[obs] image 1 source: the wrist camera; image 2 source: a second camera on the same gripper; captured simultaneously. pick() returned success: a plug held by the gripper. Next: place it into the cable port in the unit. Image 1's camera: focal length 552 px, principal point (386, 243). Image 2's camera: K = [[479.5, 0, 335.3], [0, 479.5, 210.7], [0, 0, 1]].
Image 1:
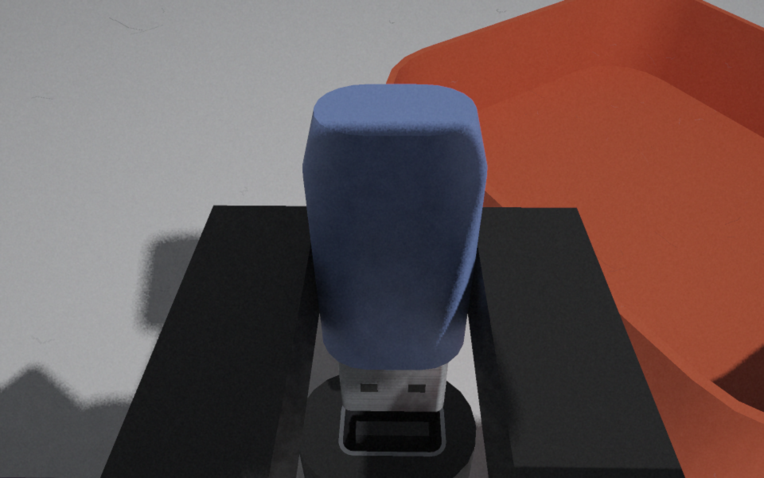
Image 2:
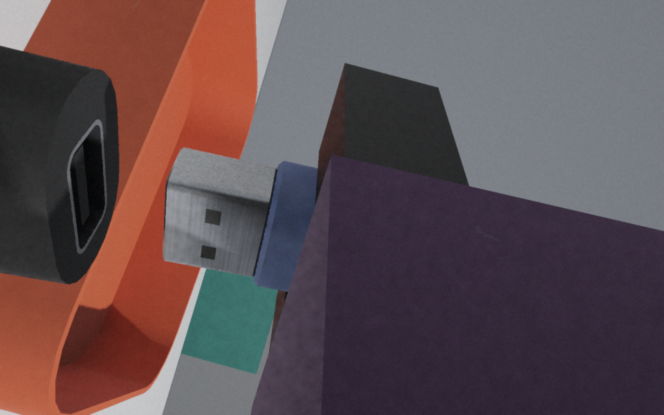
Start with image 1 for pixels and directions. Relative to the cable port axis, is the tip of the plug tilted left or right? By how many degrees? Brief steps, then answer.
Tip at (392, 387)
30 mm back along its center line: (394, 223)
If it were straight, that would be at (394, 223)
The difference has a component of 0.0 px left
At about 9.43 px/mm, that's 0.0 / 9.43 = 0.0 mm
Its tail end leans asin(0.0 / 30) = 0° that way
=> 0 degrees
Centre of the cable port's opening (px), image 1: (392, 425)
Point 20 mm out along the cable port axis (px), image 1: (392, 342)
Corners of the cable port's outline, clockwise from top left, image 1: (346, 400), (439, 401), (442, 452), (341, 451)
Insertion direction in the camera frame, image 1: [0.00, 0.75, 0.66]
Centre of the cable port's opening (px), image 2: (89, 188)
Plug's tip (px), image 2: (172, 205)
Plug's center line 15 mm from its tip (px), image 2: (289, 228)
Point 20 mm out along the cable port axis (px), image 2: (252, 221)
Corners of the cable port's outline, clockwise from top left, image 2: (99, 119), (105, 209), (79, 254), (68, 160)
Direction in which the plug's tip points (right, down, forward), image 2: [-0.97, -0.20, -0.16]
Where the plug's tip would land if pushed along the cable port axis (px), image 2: (89, 188)
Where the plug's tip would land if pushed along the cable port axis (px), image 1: (392, 425)
